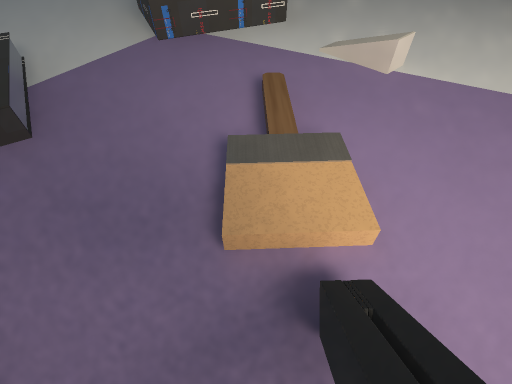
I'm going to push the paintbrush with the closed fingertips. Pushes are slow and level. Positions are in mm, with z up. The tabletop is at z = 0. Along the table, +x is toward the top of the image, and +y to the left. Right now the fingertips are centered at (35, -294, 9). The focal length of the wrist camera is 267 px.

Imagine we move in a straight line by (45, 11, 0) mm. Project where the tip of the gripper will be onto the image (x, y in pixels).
(299, 209)

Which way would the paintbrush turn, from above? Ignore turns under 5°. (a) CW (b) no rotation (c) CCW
b
